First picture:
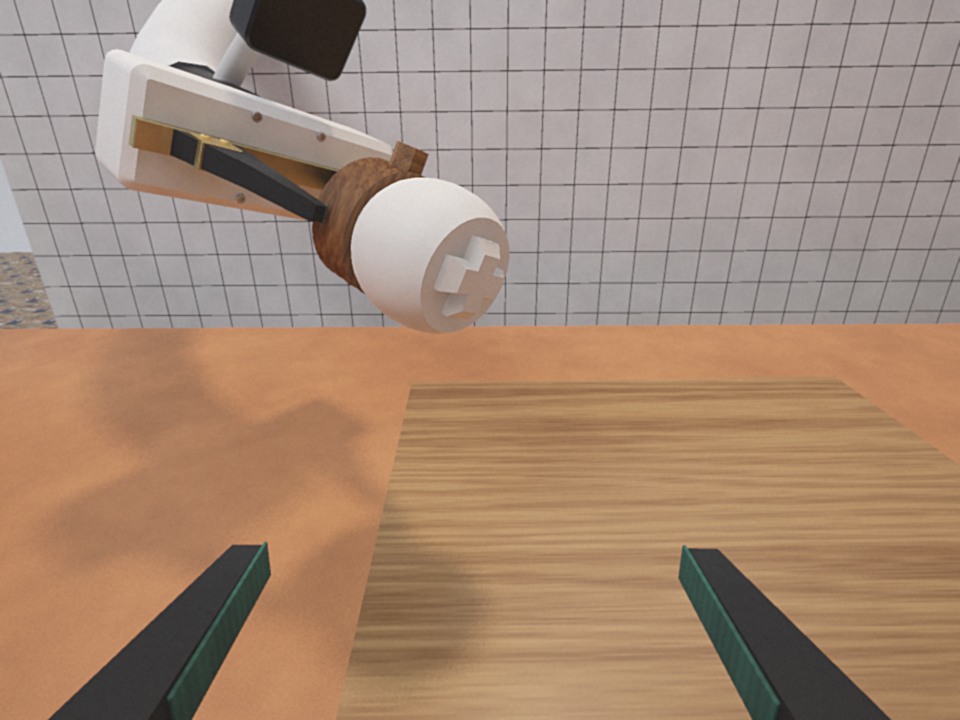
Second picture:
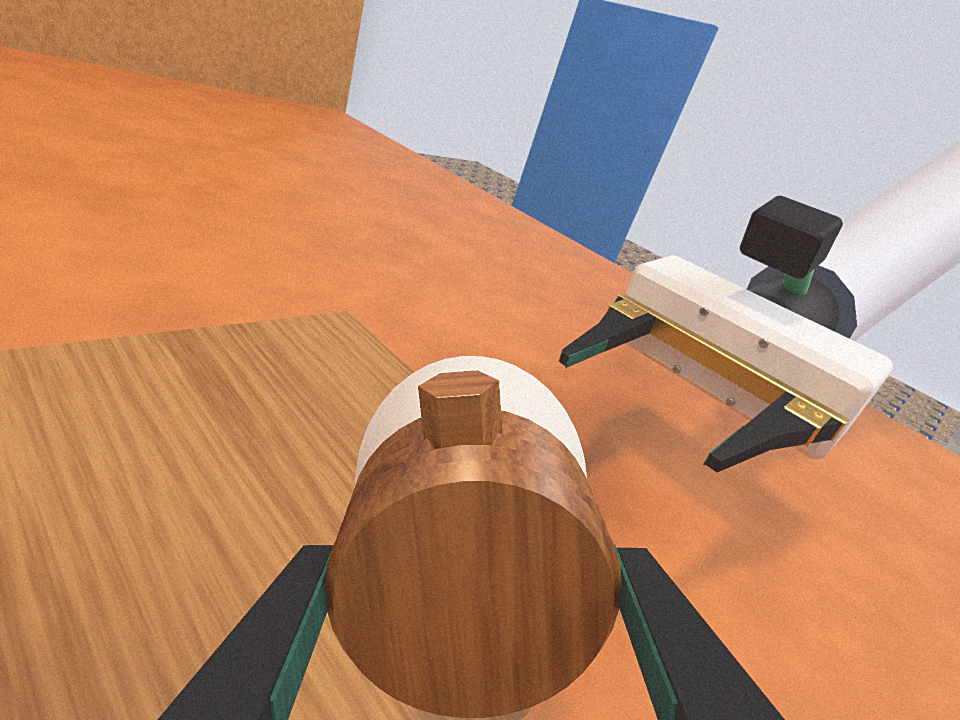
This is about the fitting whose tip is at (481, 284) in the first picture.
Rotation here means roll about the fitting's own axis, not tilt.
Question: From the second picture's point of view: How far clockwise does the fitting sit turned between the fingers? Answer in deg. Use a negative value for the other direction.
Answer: -5

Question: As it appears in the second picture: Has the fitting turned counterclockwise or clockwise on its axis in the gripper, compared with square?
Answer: counterclockwise

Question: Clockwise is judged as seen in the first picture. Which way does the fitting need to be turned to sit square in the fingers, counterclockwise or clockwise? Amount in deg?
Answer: 5° counterclockwise
